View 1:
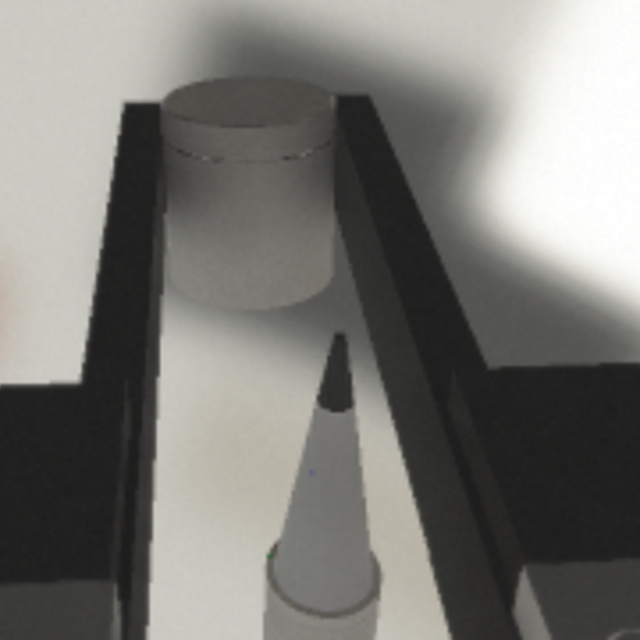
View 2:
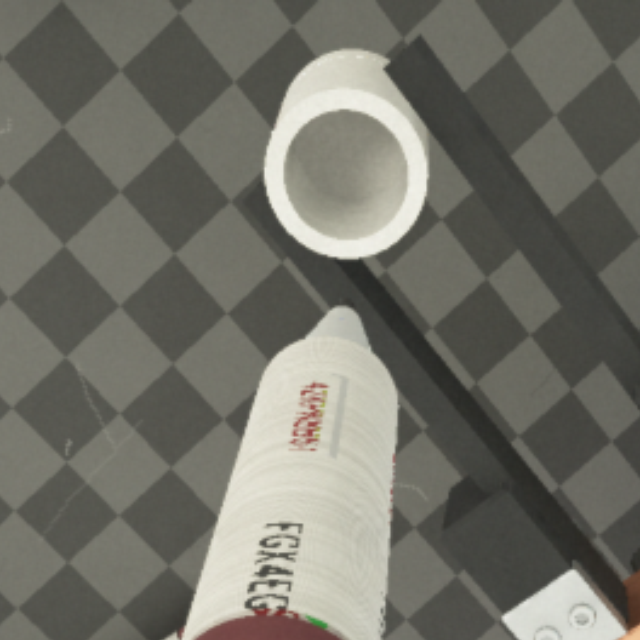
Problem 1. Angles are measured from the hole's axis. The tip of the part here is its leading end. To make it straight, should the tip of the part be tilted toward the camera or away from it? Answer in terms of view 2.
The tip should be tilted 3.1° toward the camera.
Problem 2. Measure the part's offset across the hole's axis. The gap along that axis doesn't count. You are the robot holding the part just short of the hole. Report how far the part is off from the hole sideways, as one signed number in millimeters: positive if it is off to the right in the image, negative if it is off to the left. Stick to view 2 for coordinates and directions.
+3 mm
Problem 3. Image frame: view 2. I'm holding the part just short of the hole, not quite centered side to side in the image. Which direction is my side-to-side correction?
Leftward.
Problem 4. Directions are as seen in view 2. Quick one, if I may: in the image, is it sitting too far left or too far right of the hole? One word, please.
right
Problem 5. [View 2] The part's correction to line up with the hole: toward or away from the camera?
Toward
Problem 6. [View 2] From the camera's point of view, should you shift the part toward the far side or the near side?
The near side
